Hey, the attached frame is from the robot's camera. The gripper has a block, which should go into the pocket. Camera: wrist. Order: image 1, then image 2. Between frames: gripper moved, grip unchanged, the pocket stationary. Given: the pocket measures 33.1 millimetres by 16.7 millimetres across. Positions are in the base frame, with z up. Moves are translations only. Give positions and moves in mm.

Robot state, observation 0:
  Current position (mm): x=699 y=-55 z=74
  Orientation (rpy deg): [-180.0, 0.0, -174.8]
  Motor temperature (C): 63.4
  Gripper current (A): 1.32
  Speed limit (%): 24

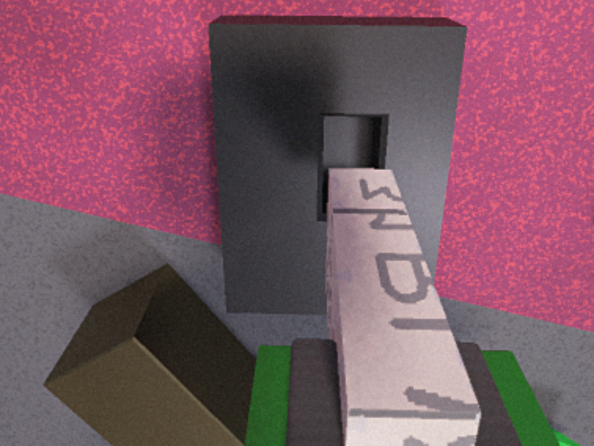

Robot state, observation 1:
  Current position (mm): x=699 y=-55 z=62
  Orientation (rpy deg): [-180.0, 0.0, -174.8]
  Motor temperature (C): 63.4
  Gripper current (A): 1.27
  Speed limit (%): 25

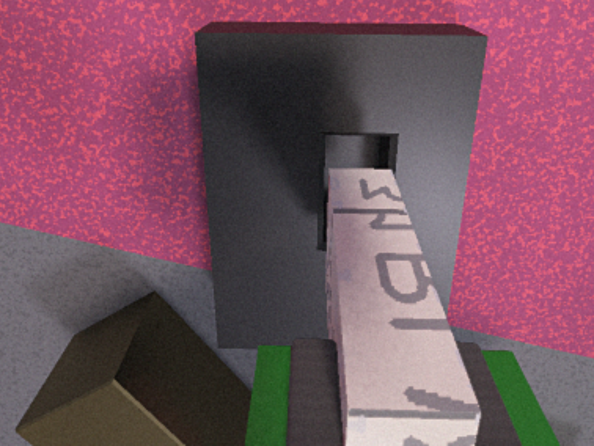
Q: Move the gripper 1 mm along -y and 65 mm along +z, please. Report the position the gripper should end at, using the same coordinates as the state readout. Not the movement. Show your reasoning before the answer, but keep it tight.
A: Now at x=699 y=-55 z=62
Move by x=0 y=-1 z=65
x: 699 + 0 = 699
y: -55 - 1 = -56
z: 62 + 65 = 127
=> x=699 y=-56 z=127
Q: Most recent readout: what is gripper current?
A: 1.27 A
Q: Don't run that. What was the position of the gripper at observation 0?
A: x=699 y=-55 z=74
